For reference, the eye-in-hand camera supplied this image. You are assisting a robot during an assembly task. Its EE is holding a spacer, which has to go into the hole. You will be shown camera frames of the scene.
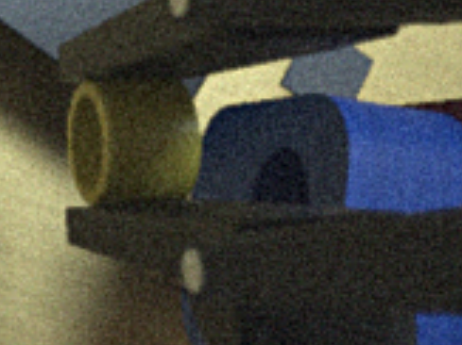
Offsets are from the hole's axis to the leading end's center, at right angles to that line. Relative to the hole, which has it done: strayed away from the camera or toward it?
toward

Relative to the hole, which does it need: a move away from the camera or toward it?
away

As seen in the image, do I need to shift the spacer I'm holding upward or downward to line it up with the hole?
downward

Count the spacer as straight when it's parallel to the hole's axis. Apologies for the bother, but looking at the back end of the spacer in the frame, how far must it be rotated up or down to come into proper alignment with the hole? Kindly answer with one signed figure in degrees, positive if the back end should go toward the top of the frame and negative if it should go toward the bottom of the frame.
+10°
